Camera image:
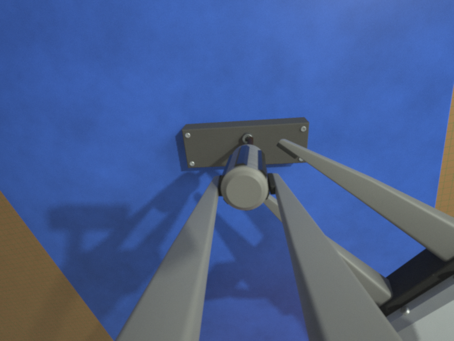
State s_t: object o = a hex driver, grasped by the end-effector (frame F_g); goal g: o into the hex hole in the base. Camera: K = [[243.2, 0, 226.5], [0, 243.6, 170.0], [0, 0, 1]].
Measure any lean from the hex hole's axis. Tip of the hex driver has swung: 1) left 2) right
2
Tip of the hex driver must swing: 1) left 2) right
1
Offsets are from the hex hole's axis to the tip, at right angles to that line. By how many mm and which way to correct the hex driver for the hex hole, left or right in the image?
3.0 mm left
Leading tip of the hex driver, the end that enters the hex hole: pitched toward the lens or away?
Away
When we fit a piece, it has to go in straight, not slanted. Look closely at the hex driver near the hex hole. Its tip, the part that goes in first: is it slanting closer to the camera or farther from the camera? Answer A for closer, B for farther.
B
